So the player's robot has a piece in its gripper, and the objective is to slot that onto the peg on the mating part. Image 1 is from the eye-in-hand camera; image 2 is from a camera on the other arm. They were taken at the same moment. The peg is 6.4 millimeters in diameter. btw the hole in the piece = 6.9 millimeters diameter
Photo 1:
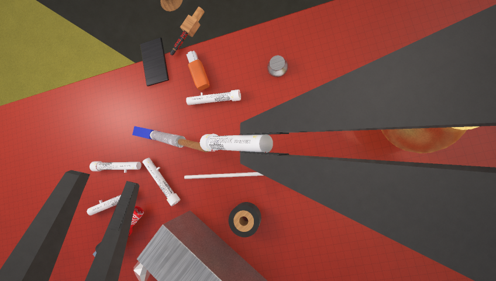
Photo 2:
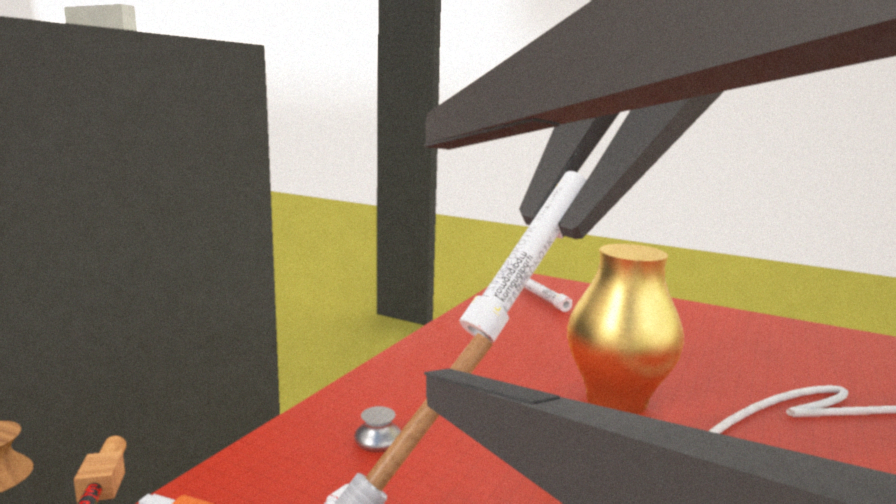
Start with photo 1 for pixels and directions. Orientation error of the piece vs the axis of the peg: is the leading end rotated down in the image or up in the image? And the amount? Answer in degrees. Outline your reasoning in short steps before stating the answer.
Leading end at (207, 142)
50 mm back along its center line: (245, 143)
If it were straight, that would be at (244, 150)
The difference has a component of 7.1 px up in the image
At about 1.64 px/mm, that's 7.1 / 1.64 = 4.3 mm
Its back end leans asin(4.3 / 50) = 5° that way, so its leading end points down in the image
Answer: down, 5°
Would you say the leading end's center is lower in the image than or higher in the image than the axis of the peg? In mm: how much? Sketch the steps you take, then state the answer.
Leading end at (207, 142), peg at (206, 148)
Gap along the axis ≈ 0.7 mm
Pushed straight on, it lands at (207, 142)
Its miss has a component of 5.7 px up in the image
Scale that way ≈ 1.27 px/mm
Offset = 5.7 / 1.27 = 4.5 mm
Answer: higher, 4.5 mm
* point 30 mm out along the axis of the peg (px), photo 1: (226, 153)
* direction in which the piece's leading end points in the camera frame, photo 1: [-0.61, 0.00, 0.79]
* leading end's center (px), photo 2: (476, 331)
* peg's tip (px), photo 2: (484, 339)
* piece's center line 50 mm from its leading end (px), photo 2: (551, 219)
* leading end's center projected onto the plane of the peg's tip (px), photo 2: (474, 333)
